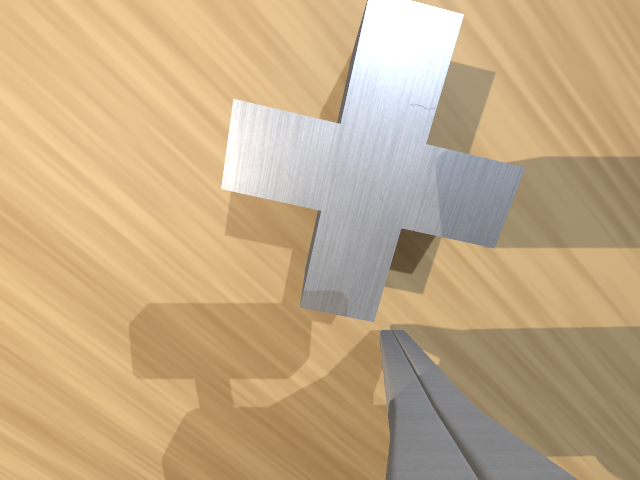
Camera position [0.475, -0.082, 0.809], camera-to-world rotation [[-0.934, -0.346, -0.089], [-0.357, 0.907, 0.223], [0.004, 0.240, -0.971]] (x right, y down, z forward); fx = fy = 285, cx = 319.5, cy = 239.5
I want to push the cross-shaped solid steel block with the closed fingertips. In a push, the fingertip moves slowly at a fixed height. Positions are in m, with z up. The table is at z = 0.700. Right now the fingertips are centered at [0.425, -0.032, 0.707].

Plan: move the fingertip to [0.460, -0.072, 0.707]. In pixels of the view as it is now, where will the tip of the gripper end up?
[348, 211]

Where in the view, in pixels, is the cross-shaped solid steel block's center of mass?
[362, 176]

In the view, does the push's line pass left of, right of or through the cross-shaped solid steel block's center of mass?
Left of it

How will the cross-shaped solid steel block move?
It slides, and turns clockwise by about 20° (seen from above).
